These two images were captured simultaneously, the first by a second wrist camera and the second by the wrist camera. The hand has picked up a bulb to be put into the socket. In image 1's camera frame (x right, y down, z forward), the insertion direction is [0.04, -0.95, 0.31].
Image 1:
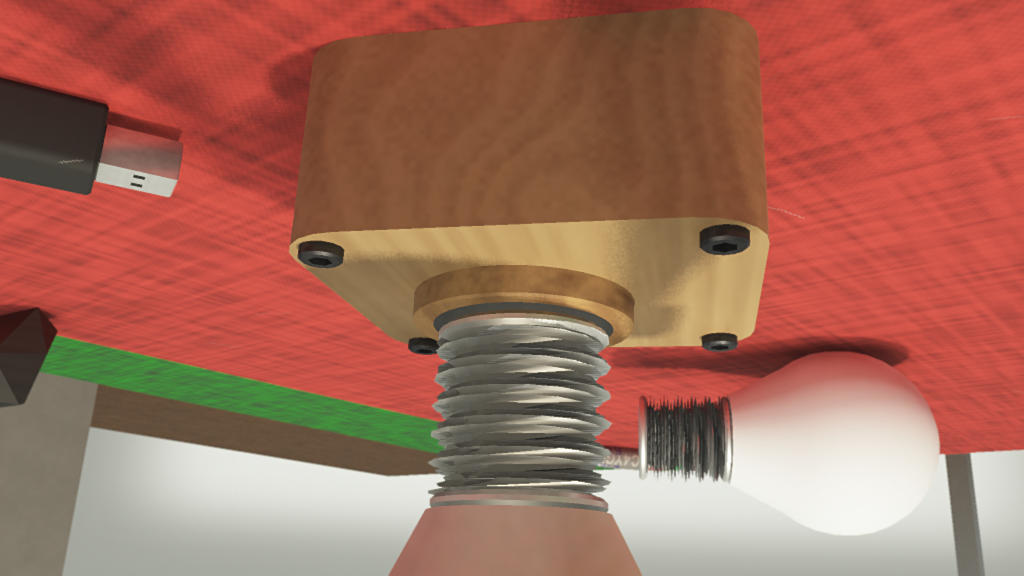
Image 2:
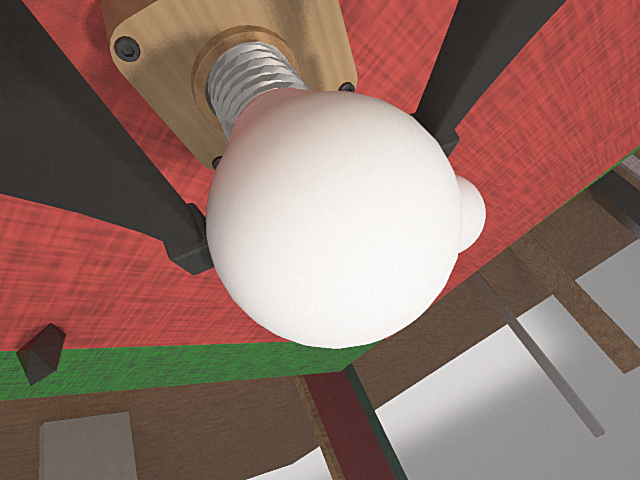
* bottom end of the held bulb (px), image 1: (523, 332)
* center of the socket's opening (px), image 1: (523, 329)
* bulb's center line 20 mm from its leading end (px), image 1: (519, 469)
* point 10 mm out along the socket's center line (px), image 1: (520, 394)
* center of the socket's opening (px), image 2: (250, 89)
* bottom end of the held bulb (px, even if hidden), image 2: (249, 83)
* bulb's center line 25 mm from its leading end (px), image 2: (279, 133)
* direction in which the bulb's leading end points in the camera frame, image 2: [-0.41, -0.74, 0.54]
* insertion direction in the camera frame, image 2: [-0.40, -0.74, 0.55]
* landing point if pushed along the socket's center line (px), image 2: (248, 81)
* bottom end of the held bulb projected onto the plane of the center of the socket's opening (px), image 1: (523, 324)

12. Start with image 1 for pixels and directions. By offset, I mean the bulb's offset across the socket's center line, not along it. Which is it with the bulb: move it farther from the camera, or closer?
Move it farther from the camera, 3 mm.

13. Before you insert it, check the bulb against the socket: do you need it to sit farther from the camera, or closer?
Farther

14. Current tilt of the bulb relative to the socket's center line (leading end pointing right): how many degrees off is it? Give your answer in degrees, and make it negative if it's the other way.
-1

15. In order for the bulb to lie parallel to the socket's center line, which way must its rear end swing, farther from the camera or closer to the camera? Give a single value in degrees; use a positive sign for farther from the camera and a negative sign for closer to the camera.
0
